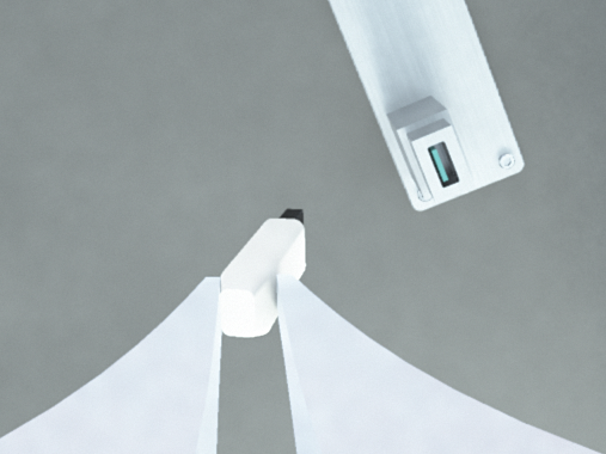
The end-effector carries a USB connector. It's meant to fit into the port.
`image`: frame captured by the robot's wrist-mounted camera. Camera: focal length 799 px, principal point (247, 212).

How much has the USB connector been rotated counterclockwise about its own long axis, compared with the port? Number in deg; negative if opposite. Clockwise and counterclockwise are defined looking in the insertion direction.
-22

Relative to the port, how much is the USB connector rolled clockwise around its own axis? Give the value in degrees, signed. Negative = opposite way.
22

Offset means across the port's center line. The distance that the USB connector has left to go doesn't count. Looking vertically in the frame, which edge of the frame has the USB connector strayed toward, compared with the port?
The bottom edge

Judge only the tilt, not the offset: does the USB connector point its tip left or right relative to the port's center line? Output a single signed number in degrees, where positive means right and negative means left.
12

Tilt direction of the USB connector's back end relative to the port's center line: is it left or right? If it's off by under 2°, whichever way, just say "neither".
Left

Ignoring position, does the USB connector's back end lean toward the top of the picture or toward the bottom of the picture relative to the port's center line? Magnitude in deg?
1° down

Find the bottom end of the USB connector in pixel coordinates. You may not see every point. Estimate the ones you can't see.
(295, 231)

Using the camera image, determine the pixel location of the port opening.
(443, 164)

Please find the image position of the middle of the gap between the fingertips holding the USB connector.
(249, 293)

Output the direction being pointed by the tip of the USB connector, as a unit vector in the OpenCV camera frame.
[0.27, -0.28, 0.92]

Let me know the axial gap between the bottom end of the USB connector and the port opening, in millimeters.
25

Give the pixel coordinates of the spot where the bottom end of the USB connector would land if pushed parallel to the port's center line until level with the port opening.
(295, 205)

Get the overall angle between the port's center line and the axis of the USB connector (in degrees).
12
